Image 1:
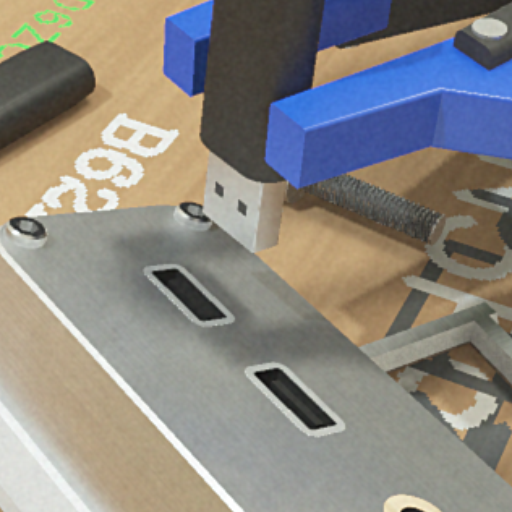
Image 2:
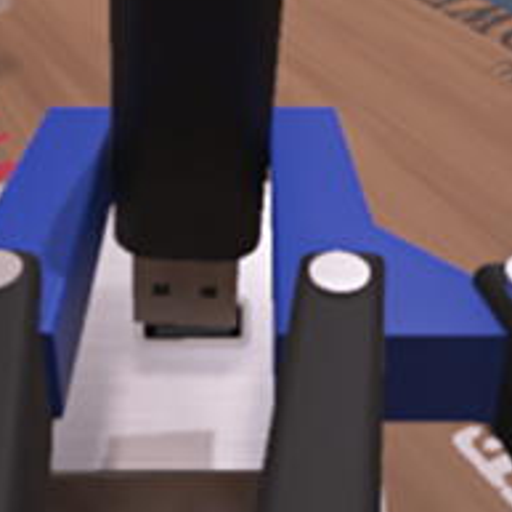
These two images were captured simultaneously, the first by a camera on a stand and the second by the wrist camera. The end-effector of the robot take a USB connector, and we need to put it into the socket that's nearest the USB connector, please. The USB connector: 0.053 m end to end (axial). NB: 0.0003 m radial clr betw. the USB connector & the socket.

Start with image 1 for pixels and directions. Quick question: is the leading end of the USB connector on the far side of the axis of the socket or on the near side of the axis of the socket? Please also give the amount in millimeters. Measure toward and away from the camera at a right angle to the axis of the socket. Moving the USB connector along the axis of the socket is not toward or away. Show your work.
Image 1: leading end at (239, 229), socket at (188, 294)
Image 2: leading end at (184, 311), socket at (193, 321)
Let g be the gap along the axis, d the offset away from image 1's camera, and s the offset to the right in image 1
s ≈ 3.6 mm
In image 1 it looks 11.0 mm out along the axis: 0.87 g + 0.49 d = 11.0
In image 2 it looks 1.1 mm out along the axis: 0.5 g - 0.7 d - 0.51 s = 1.1
Solving: g = 10.7 mm, d = 3.4 mm
Final answer: far side, 3.4 mm
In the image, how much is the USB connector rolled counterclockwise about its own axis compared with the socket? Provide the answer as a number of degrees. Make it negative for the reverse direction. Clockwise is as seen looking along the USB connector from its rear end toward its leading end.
-1
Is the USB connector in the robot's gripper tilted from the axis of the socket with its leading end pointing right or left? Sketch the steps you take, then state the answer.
Leading end at (239, 229)
30 mm back along its center line: (263, 33)
If it were straight, that would be at (312, 35)
The difference has a component of 45.9 px left
At about 7.75 px/mm, that's 45.9 / 7.75 = 5.9 mm
Its rear end leans asin(5.9 / 30) = 11° that way, so its leading end points right
Final answer: right
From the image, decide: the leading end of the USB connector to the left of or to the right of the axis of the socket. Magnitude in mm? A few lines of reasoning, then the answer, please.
Leading end at (239, 229), socket at (188, 294)
Gap along the axis ≈ 10.7 mm
Pushed straight in, it lands at (216, 292)
Its miss has a component of 24.9 px right
Scale that way ≈ 7.0 px/mm
Offset = 24.9 / 7.0 = 3.6 mm
Final answer: right, 3.6 mm
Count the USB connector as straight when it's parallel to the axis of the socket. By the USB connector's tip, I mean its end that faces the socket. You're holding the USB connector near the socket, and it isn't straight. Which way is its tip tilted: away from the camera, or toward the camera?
away
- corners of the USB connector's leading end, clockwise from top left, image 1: (201, 213), (227, 205), (278, 246), (252, 254)
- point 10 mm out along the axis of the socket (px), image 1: (210, 235)
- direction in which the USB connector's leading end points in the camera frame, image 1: [-0.06, 0.81, 0.58]
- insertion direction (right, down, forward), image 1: [-0.28, 0.81, 0.51]
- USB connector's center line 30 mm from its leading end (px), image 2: (192, 101)
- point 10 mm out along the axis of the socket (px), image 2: (189, 278)
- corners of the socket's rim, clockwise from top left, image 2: (145, 303), (242, 302), (242, 339), (142, 339)
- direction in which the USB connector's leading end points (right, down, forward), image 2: [-0.05, 0.84, 0.54]
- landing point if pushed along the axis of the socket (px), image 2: (189, 356)
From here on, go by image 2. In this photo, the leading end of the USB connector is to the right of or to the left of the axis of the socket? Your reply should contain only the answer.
left
